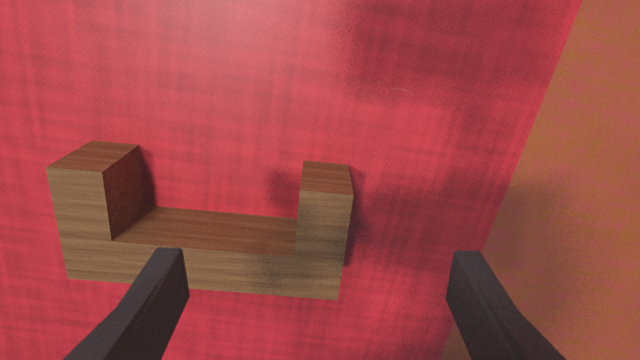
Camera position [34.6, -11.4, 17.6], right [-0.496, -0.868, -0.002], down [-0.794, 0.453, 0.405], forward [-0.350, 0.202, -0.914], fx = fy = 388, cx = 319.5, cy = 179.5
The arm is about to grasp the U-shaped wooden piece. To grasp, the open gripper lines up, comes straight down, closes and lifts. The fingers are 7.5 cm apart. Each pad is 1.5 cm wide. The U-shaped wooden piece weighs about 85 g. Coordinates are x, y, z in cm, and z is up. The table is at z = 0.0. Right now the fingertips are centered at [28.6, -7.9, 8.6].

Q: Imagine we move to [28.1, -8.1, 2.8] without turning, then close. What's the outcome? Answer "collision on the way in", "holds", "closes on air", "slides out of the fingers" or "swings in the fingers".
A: holds

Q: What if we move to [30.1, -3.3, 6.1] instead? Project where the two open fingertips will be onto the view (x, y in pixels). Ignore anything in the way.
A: [79, 250] and [290, 252]

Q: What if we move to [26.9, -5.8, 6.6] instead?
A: [186, 295] and [394, 297]
